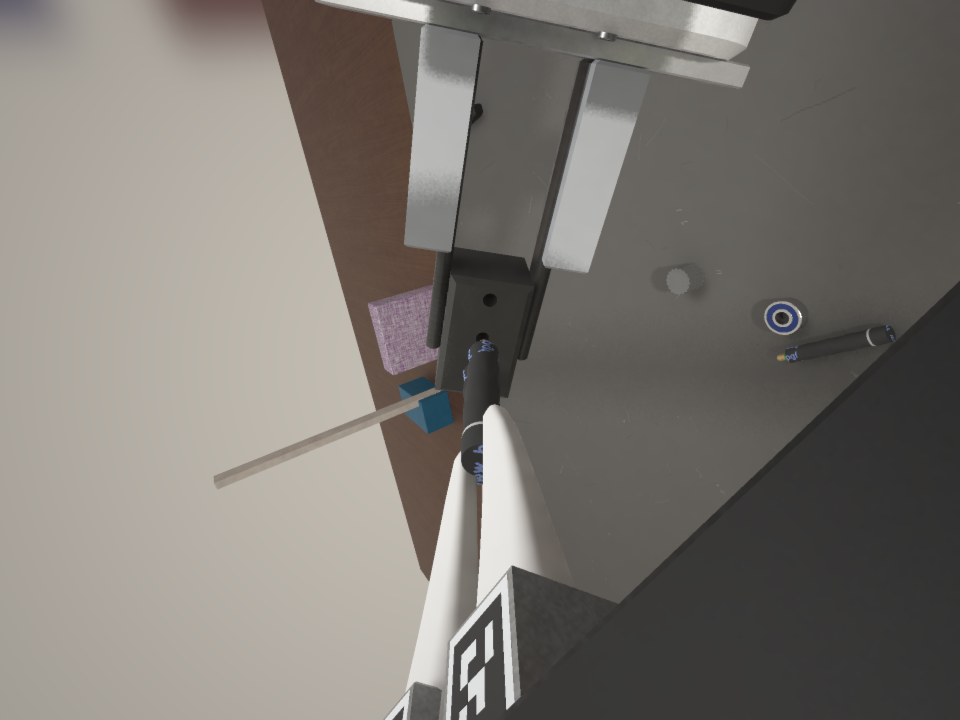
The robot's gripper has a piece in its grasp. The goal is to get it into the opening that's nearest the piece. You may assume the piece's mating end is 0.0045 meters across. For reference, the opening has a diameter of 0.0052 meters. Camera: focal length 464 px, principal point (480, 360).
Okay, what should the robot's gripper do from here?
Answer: Swing the piece's tail end 3 degrees right and 3 degrees away from the camera, pivoting on its tip. Move the piece 4.0 mm away from the camera. Then guide it straight in.

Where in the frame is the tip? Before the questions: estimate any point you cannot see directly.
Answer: (483, 344)

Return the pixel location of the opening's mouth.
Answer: (482, 338)

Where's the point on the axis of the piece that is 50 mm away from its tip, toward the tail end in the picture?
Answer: (482, 430)

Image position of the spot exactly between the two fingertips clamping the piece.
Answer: (480, 435)

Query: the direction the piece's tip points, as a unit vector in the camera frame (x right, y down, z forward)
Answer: [0.02, -0.46, 0.89]

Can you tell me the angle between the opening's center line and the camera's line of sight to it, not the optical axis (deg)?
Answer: 28 degrees

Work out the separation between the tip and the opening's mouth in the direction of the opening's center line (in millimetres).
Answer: 11.8 mm

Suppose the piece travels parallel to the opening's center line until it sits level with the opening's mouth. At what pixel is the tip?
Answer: (482, 328)
